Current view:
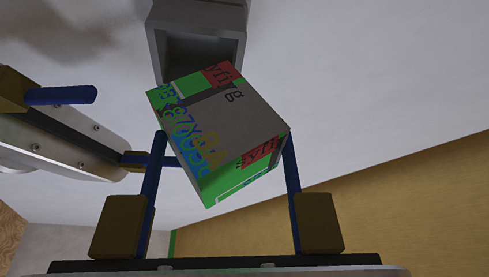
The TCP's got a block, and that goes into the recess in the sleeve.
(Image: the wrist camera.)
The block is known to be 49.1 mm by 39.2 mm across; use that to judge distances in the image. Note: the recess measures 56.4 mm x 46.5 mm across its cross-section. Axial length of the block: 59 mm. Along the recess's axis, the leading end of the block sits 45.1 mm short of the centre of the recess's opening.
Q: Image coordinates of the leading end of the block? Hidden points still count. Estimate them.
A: (193, 98)
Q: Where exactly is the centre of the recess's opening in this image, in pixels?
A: (197, 63)
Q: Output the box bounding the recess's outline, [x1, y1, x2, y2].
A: [153, 28, 238, 89]
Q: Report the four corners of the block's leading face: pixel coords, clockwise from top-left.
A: (146, 91), (225, 60), (227, 104), (164, 133)
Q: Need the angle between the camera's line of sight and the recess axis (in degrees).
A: 37
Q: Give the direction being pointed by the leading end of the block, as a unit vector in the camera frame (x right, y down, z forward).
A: [-0.55, -0.71, 0.44]
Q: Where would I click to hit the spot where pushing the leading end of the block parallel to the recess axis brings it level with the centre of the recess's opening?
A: (199, 55)
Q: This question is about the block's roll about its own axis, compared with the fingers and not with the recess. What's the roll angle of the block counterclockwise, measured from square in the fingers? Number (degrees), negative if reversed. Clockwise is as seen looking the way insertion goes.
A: -1
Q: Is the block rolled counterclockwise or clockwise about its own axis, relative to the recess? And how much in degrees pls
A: 7 degrees counterclockwise
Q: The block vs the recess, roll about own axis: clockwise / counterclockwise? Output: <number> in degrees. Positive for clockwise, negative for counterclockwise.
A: -7
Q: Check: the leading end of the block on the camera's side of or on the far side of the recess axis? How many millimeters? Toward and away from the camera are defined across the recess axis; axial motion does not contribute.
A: 7 mm to the camera's side
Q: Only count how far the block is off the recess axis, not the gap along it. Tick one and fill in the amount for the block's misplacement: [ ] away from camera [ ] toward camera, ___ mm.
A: Toward camera, 7 mm
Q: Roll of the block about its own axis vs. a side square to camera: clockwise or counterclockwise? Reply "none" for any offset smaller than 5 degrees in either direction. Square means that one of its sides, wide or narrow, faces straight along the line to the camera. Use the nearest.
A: Clockwise
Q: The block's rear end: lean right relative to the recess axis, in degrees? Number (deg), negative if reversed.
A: 32
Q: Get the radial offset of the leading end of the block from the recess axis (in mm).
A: 7
